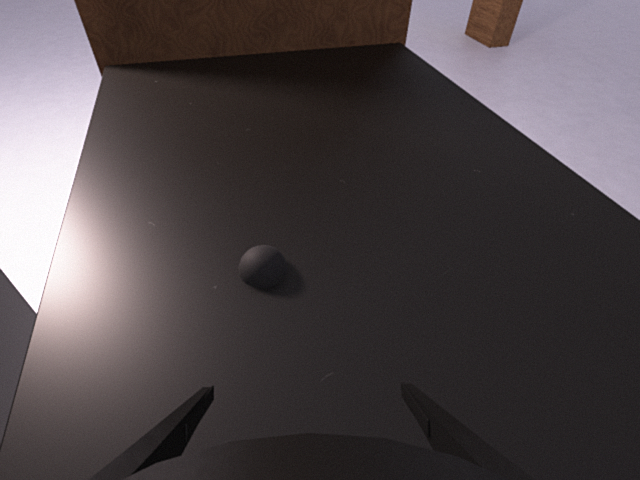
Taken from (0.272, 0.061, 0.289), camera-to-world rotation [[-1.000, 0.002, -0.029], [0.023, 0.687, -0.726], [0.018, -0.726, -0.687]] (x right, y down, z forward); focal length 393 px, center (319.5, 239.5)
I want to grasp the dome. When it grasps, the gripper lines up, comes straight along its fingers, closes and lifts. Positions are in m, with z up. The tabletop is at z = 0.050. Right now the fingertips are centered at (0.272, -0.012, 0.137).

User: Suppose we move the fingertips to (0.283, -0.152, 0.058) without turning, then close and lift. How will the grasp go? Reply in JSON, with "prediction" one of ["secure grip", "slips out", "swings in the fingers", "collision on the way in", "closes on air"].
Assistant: {"prediction": "collision on the way in"}
